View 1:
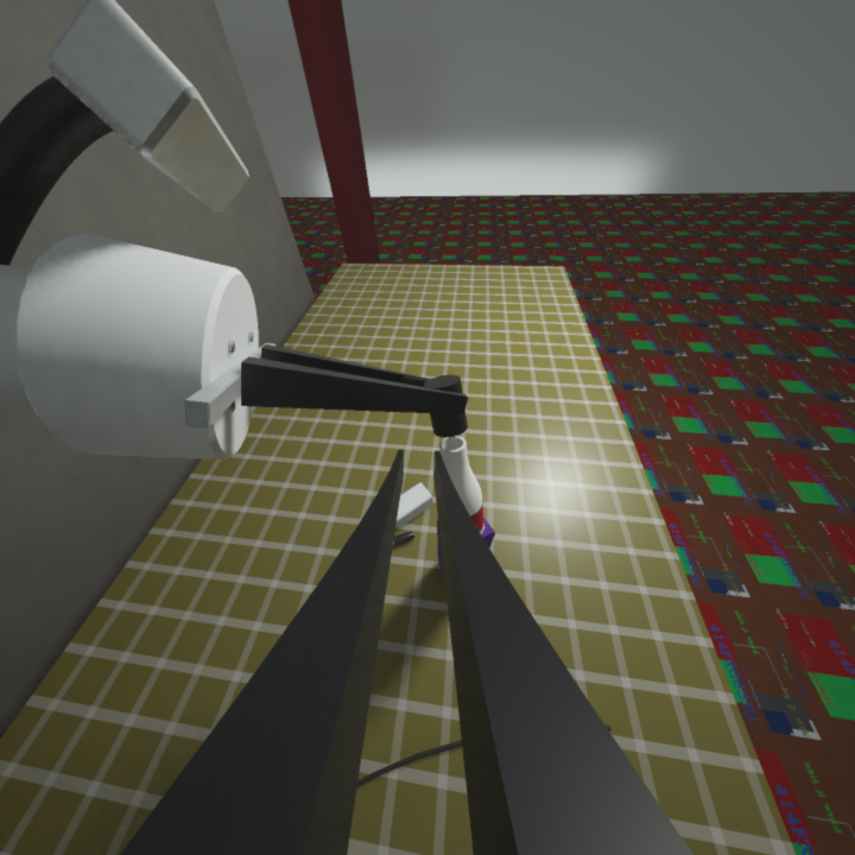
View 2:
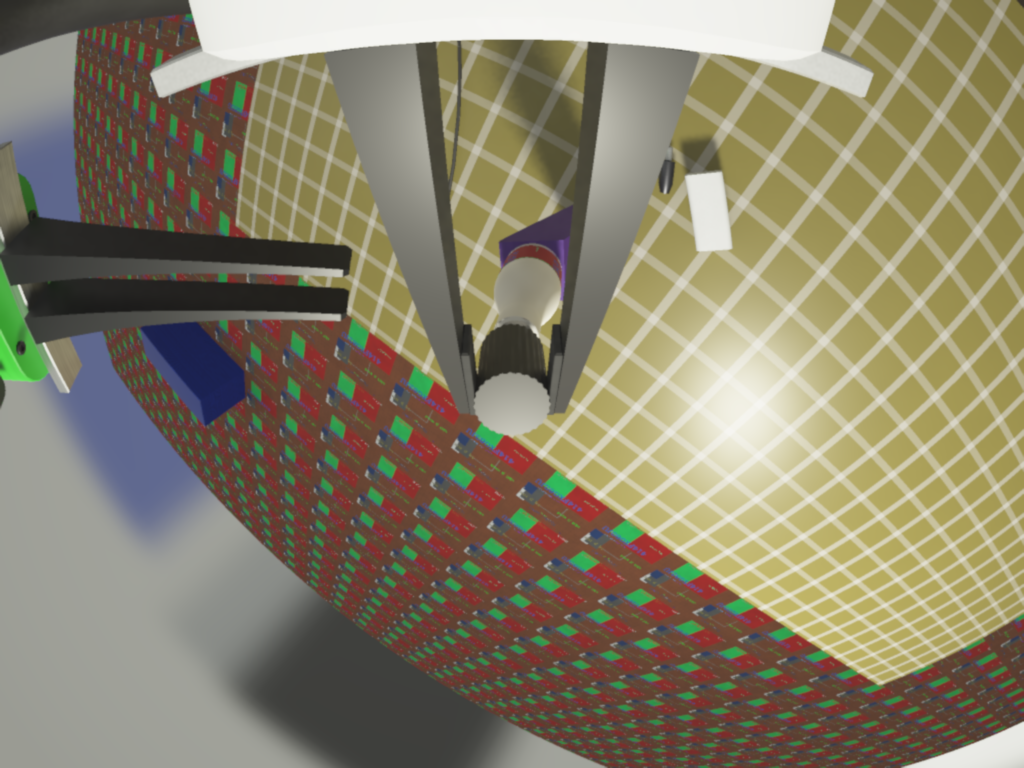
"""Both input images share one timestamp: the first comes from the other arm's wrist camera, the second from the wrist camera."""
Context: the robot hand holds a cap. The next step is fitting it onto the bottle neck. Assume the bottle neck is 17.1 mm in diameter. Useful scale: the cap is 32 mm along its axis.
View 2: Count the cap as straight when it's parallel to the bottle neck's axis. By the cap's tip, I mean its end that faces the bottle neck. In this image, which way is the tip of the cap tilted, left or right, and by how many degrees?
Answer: Left, 7 degrees
